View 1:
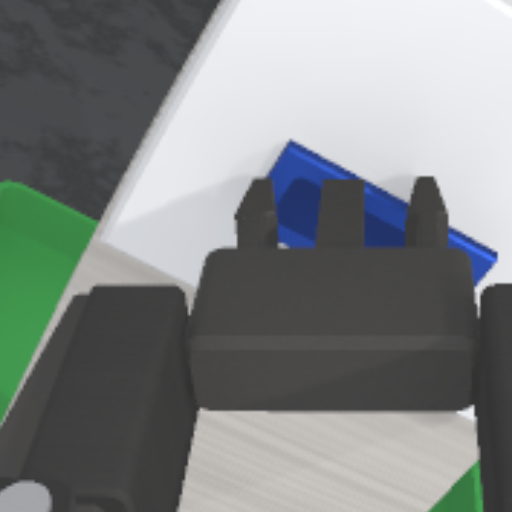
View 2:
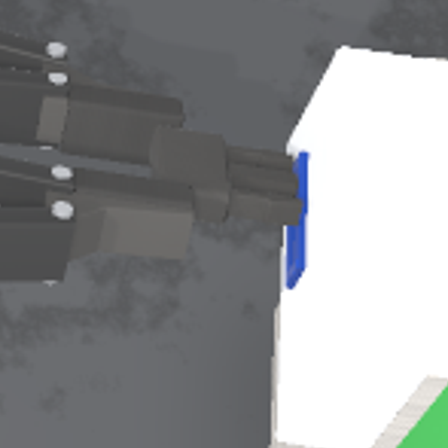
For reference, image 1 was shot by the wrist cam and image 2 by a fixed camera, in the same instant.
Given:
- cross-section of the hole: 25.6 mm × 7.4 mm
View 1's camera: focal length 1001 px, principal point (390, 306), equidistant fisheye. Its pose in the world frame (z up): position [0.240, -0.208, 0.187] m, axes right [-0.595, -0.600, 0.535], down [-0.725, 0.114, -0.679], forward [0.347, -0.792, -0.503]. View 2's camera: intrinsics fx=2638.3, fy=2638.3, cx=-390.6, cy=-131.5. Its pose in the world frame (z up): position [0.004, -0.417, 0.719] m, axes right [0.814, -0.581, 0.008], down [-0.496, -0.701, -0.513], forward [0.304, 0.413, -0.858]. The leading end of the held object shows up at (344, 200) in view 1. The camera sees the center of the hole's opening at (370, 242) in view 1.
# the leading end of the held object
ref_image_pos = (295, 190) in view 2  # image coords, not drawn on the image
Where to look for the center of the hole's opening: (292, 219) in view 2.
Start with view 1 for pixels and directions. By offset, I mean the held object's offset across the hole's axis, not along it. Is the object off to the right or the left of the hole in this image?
The left
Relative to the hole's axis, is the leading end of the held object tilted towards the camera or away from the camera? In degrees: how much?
0.0 degrees
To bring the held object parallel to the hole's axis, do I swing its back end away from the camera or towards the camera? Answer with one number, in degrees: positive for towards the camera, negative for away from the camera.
0.0
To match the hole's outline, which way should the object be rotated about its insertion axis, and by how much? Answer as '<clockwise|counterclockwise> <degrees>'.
clockwise 32.3
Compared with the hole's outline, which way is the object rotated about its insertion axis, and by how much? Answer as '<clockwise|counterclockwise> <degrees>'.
counterclockwise 32.3
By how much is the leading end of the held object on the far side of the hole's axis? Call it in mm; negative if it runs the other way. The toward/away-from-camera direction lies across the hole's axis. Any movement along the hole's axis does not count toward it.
-6.1
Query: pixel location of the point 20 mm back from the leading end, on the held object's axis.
(337, 295)
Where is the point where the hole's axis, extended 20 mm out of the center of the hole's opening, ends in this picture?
(367, 340)
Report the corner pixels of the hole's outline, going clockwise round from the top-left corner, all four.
(296, 174), (469, 267), (437, 305), (268, 218)
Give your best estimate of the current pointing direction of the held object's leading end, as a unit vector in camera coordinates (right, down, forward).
[0.00, -0.59, 0.80]
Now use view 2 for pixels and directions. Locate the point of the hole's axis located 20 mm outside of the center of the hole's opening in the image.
(209, 206)
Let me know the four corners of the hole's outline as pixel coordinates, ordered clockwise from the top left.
(297, 165), (294, 261), (287, 273), (290, 177)
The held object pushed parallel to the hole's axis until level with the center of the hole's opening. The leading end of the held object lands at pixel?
(296, 190)
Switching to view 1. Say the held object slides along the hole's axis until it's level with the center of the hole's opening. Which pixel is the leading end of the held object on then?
(344, 199)
